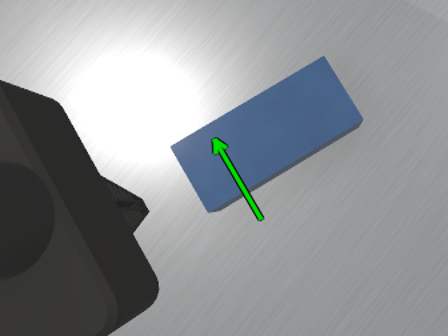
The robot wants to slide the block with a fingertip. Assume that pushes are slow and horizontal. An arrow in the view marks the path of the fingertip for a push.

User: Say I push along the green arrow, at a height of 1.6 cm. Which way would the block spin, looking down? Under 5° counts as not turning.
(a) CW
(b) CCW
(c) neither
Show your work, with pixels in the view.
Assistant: The push goes from [260, 218] to [215, 140].
In the view, it goes mostly up.
The center of mass is at [269, 136].
The push's line passes left of the center of mass.
Pushing up, left of the center of mass, turns it clockwise.
Answer: a
